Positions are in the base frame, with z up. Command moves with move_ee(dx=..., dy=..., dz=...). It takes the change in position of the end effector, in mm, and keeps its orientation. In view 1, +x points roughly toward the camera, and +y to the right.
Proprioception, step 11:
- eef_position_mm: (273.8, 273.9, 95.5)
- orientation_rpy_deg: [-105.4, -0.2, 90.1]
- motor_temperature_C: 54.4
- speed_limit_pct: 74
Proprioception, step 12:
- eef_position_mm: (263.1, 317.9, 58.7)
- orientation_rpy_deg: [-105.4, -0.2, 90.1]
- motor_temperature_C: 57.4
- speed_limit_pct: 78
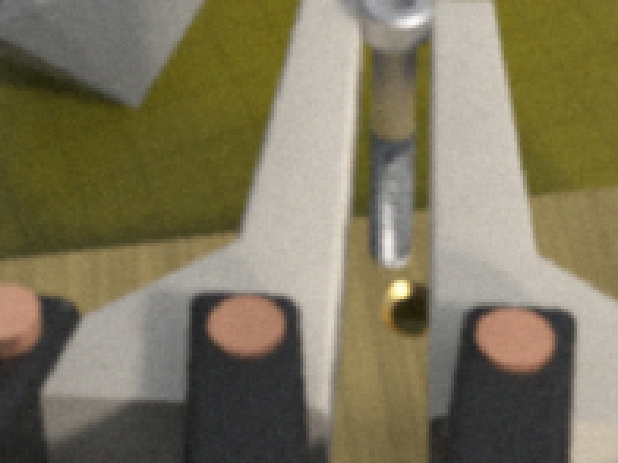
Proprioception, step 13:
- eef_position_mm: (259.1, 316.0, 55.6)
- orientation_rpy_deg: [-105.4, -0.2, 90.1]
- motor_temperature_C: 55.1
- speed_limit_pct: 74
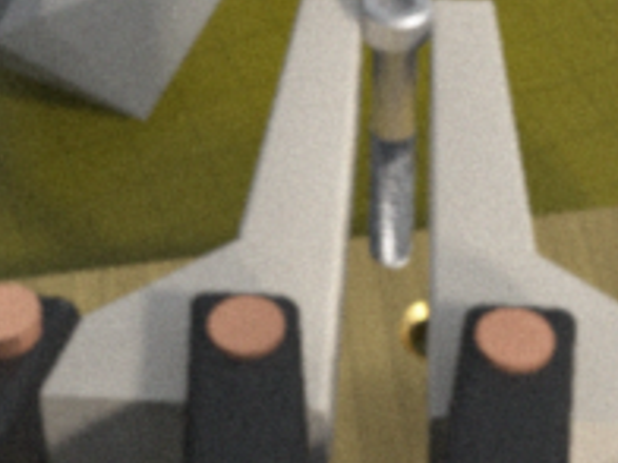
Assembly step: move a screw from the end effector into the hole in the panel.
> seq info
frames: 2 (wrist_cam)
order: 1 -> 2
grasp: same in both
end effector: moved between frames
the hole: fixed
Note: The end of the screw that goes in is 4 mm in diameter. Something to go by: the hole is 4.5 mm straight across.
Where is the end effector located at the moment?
(259.1, 316.0, 55.6)

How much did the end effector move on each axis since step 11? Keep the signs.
(-14.7, 42.1, -39.9)

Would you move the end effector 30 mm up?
move_ee(dx=0.0, dy=0.0, dz=30.0)
